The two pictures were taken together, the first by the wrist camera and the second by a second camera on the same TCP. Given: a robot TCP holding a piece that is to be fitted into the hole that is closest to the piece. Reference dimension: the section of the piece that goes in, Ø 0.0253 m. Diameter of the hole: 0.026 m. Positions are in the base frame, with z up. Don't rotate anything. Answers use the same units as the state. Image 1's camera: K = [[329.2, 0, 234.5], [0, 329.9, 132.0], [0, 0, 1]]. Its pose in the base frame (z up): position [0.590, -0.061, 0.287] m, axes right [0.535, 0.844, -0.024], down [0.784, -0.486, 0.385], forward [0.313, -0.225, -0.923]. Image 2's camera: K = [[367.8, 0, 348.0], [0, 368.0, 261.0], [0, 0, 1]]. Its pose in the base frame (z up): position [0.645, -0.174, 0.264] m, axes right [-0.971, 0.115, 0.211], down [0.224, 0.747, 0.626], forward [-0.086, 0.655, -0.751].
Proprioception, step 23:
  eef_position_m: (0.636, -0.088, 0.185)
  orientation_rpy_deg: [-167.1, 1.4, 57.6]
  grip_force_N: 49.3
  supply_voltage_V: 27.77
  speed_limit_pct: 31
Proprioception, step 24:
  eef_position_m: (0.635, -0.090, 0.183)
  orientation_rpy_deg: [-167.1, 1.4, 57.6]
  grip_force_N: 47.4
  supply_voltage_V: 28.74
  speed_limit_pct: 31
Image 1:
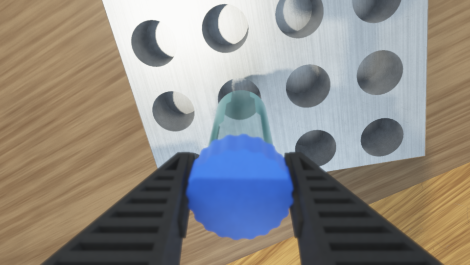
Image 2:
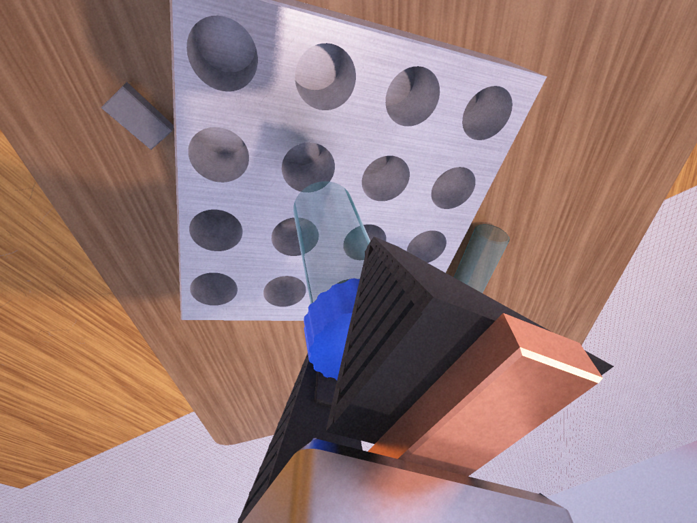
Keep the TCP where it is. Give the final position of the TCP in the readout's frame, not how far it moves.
(0.635, -0.090, 0.183)

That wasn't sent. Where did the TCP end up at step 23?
(0.636, -0.088, 0.185)

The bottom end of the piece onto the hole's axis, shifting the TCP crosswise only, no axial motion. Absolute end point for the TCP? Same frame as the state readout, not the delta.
(0.636, -0.092, 0.183)
